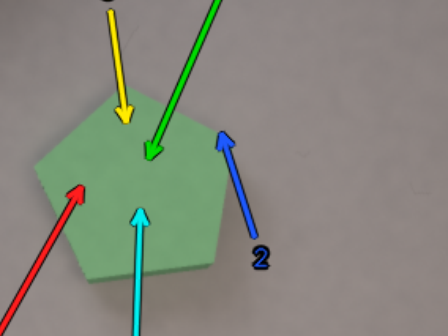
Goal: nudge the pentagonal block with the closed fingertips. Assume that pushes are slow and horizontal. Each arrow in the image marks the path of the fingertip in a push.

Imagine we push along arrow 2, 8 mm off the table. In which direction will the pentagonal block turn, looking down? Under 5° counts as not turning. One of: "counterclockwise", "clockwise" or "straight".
counterclockwise
